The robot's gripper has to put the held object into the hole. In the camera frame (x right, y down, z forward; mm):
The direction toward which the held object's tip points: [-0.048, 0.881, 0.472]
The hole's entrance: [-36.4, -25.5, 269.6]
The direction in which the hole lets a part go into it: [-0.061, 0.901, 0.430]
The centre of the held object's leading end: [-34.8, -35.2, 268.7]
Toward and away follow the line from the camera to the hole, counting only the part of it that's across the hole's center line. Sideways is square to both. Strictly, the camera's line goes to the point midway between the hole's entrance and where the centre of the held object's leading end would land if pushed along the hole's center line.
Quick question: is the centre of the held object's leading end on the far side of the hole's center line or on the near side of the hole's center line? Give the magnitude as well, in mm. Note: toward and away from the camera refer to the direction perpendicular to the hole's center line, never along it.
Far side, 3.2 mm

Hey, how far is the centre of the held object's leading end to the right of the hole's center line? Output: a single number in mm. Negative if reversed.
1.4

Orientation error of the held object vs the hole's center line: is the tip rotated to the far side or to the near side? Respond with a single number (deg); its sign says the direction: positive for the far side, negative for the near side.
3

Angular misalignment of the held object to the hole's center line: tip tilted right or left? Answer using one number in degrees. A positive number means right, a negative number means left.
1
